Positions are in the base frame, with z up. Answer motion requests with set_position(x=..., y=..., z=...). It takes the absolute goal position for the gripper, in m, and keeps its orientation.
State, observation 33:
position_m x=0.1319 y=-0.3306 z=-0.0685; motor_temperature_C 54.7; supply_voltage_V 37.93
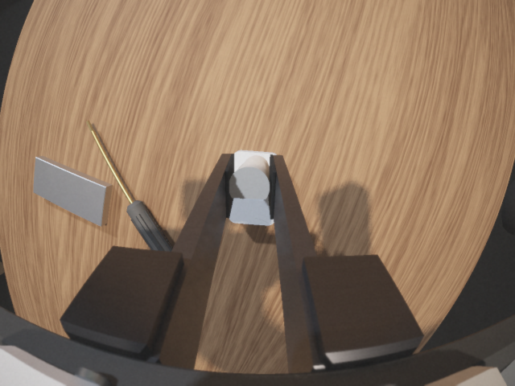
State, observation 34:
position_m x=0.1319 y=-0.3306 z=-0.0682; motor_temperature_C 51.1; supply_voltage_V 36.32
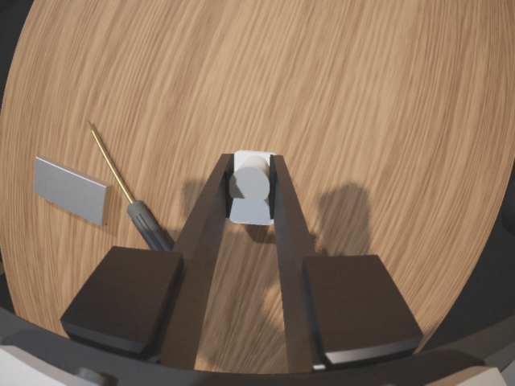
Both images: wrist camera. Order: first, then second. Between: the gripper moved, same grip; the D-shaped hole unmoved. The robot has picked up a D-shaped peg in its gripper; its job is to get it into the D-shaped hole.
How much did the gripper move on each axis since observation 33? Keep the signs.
x=0.0000 y=0.0000 z=0.0003

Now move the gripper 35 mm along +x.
set_position(x=0.1669, y=-0.3306, z=-0.0682)
